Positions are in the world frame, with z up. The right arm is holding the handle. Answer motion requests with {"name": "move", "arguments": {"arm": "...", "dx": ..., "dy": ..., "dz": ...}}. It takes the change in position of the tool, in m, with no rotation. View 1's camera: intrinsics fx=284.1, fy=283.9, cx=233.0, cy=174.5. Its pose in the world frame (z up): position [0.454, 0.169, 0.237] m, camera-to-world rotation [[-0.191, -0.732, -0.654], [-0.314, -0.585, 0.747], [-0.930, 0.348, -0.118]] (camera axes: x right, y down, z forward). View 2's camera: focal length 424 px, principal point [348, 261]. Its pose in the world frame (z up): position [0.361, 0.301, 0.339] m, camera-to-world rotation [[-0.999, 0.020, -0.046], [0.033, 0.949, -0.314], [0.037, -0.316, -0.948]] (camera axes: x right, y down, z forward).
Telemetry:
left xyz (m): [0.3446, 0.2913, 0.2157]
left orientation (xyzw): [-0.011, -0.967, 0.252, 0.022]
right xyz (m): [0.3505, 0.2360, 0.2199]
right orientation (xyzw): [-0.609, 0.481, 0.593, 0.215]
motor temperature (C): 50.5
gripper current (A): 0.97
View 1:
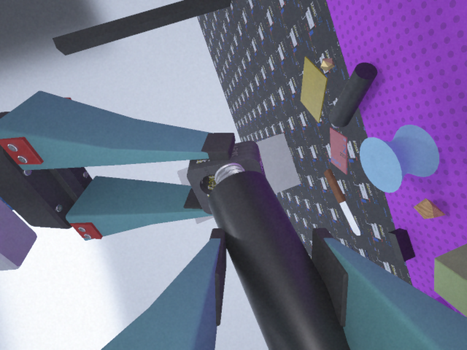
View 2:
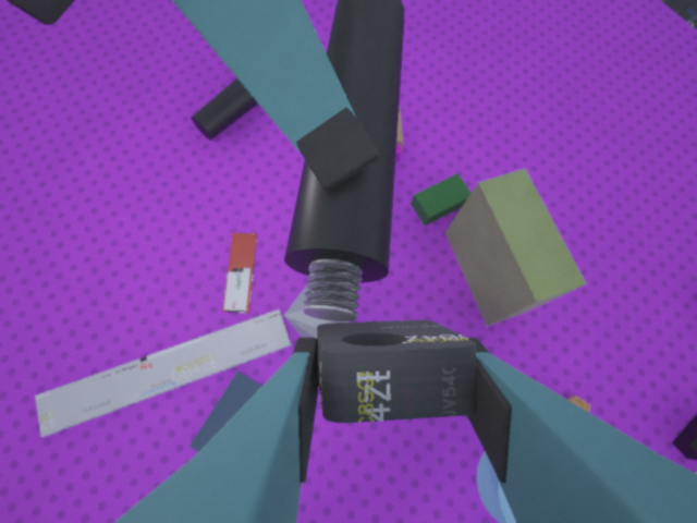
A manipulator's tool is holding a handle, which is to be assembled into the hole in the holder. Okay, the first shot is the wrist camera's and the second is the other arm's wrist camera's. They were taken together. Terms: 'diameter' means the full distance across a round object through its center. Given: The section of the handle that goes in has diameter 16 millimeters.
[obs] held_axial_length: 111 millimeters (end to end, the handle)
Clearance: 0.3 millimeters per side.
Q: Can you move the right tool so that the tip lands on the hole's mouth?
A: {"name": "move", "arguments": {"arm": "right", "dx": -0.0113, "dy": 0.0078, "dz": 0.0082}}
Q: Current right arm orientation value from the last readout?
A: [-0.609, 0.481, 0.593, 0.215]
